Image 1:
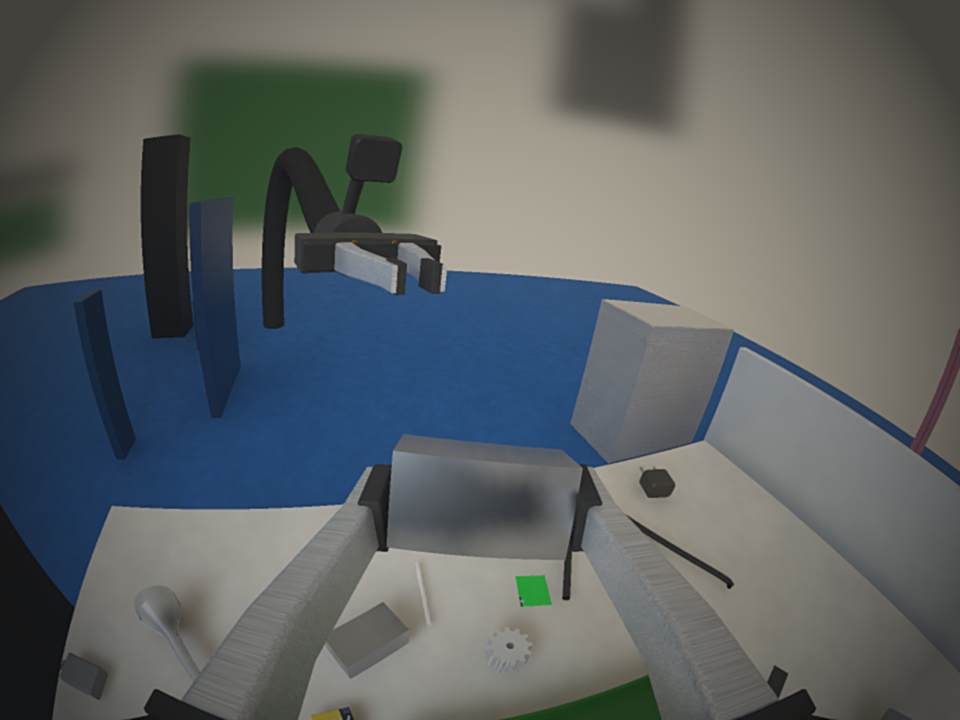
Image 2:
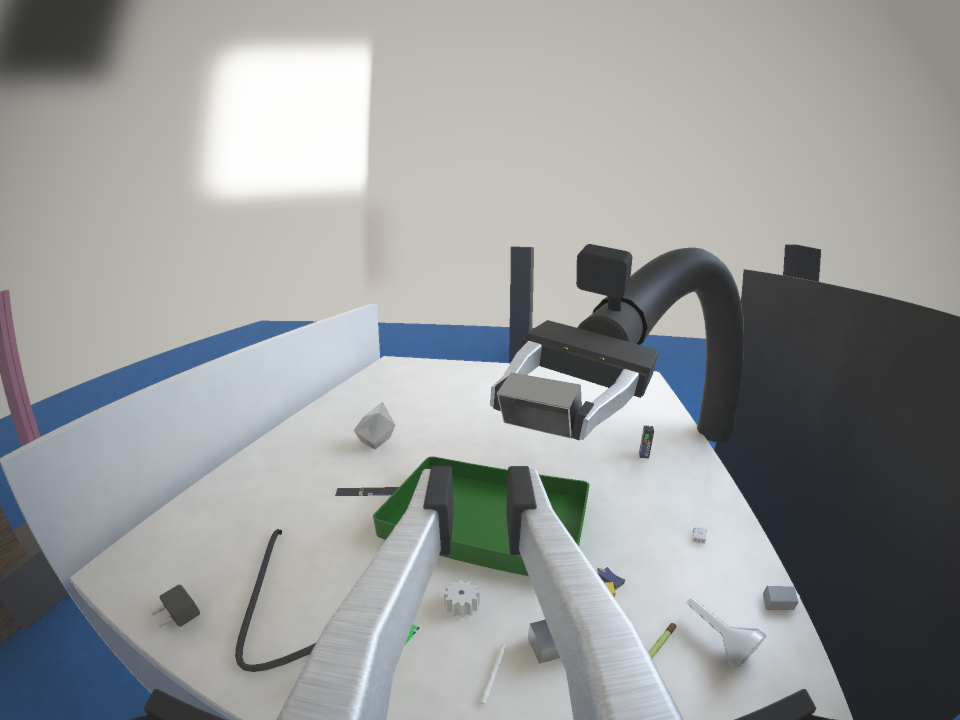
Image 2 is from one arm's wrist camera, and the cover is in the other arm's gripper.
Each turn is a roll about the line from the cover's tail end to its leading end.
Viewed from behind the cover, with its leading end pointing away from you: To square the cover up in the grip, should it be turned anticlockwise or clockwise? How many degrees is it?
7° anticlockwise
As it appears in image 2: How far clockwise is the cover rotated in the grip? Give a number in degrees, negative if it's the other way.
-7
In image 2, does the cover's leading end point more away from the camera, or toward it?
Toward
